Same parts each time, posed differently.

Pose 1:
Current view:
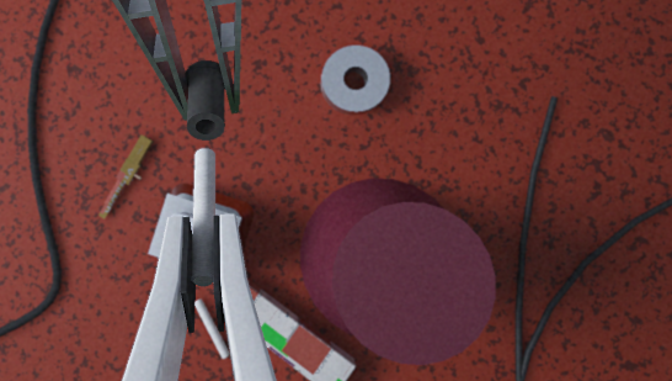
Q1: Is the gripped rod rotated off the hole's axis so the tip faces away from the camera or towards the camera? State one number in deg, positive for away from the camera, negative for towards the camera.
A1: 0.0
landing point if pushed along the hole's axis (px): [205, 126]

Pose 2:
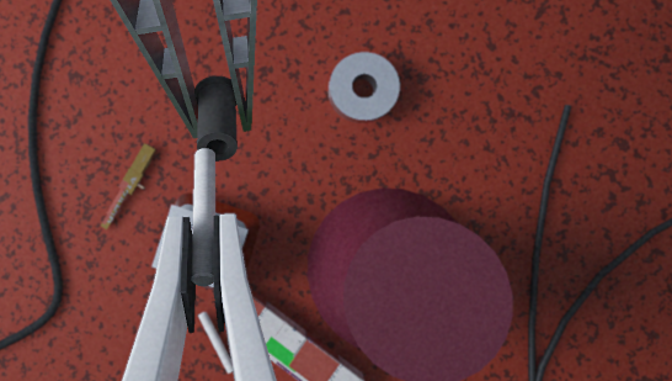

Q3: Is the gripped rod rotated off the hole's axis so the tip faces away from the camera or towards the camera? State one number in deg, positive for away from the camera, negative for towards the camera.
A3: 0.0
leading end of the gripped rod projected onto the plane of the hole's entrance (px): [205, 153]

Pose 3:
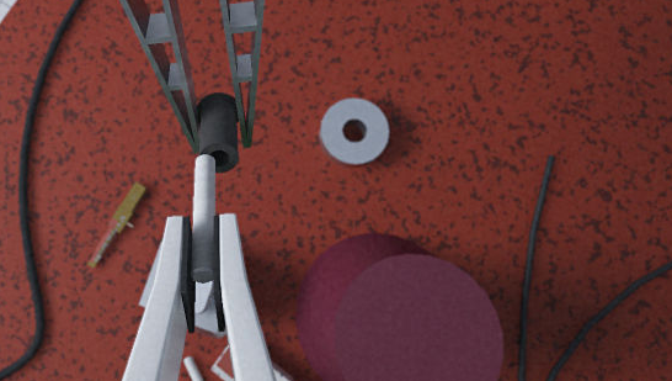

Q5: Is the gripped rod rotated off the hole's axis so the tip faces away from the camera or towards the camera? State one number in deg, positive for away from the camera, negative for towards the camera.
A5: 0.0
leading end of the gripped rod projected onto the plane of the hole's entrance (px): [205, 159]

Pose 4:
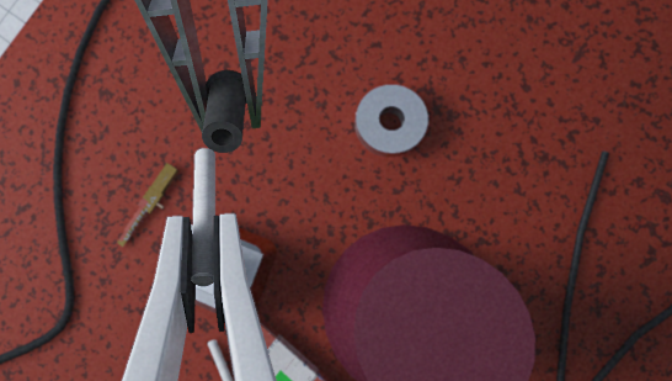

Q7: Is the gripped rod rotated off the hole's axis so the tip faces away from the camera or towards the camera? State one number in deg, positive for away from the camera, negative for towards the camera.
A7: -4.0
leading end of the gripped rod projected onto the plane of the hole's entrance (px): [205, 152]

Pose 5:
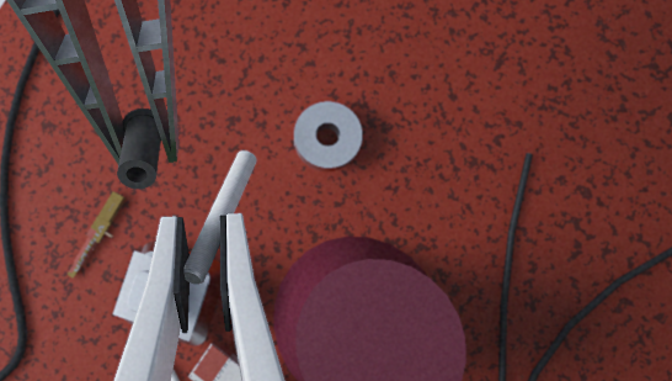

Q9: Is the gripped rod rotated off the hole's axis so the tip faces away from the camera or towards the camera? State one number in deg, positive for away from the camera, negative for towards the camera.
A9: -8.5
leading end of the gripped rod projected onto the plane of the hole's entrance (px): [247, 153]

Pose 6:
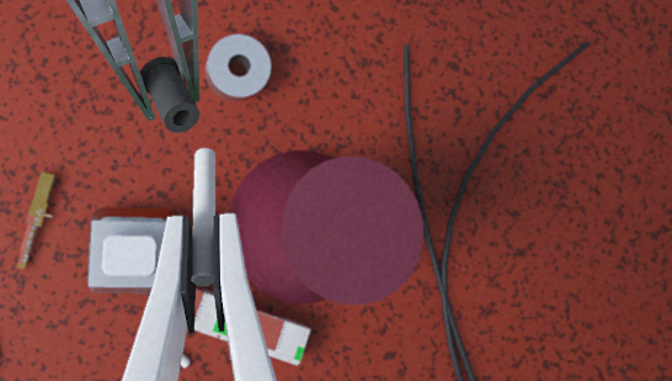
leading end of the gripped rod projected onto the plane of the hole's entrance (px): [185, 117]

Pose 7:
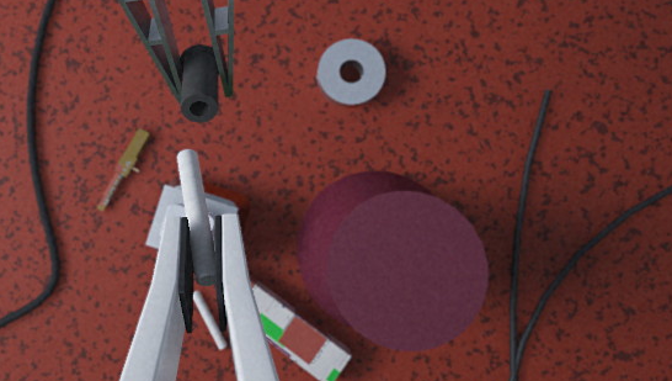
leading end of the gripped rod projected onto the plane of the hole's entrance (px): [189, 112]

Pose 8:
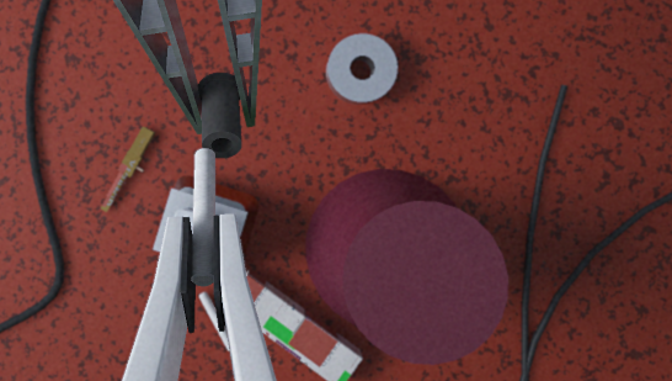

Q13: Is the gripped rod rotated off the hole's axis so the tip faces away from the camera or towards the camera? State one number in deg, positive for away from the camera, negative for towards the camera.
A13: 2.8
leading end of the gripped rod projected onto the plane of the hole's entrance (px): [205, 150]
